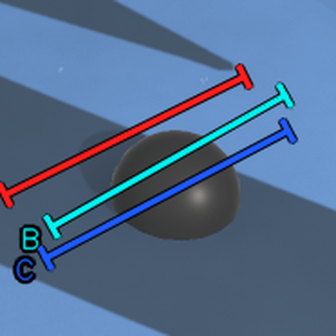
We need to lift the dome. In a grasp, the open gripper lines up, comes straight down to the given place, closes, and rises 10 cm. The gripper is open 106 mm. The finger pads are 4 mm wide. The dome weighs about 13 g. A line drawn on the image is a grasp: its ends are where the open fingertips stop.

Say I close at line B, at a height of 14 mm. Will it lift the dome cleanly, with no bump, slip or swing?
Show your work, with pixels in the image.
Open fingertips: (51, 226) and (284, 95)
Way in: clear.
The fingers overlap it by 8 mm from their tips.
They meet a corner or a slope.
That's too steep for friction to hold.
Answer: No.
